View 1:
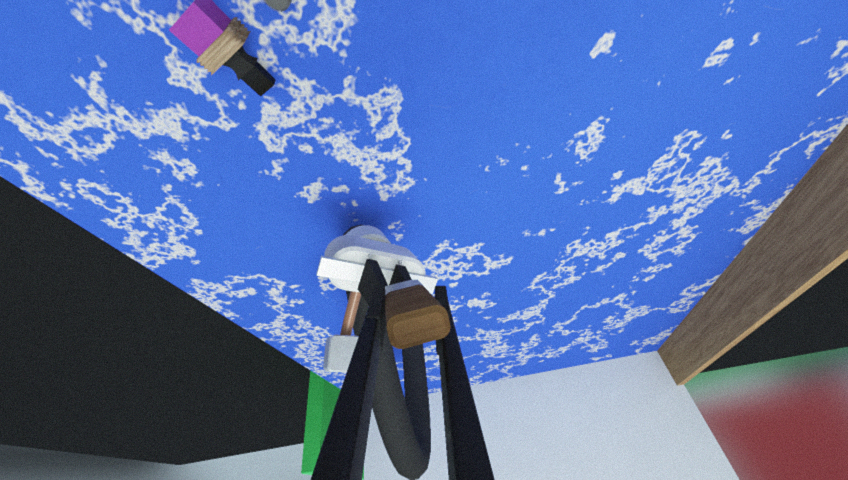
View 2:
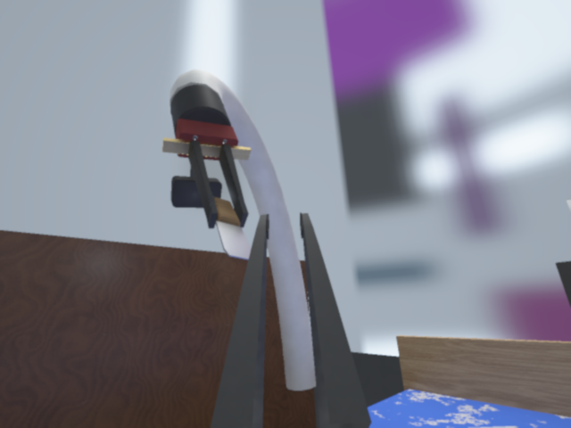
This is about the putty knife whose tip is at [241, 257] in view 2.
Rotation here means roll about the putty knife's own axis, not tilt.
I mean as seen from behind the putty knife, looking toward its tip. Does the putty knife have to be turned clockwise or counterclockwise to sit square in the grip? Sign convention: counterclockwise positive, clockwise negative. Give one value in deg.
-13
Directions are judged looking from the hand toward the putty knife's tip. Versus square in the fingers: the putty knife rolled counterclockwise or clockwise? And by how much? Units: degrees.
counterclockwise, 13°
